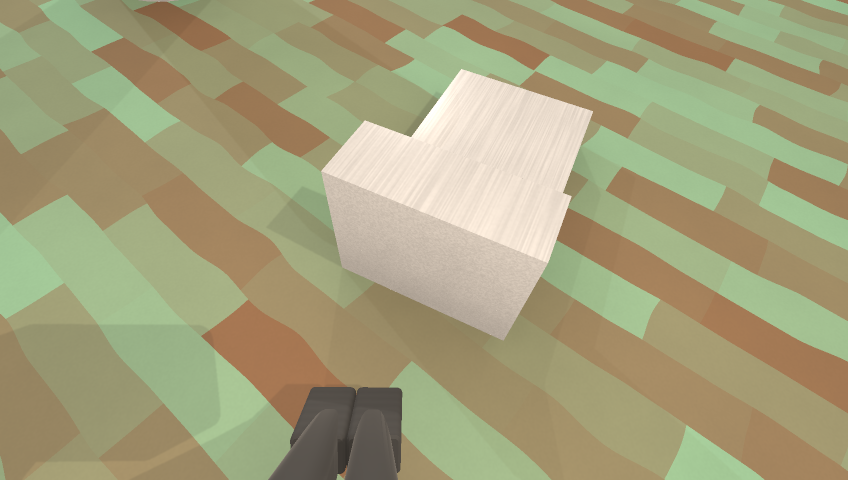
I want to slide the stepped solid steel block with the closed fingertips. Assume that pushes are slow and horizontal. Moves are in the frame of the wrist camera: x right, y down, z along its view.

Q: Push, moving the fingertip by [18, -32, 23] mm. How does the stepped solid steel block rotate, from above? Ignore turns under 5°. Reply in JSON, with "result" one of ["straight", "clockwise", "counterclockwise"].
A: {"result": "straight"}

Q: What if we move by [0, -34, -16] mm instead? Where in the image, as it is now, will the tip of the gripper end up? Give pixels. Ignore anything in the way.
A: [343, 253]

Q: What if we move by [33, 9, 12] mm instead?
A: [494, 418]
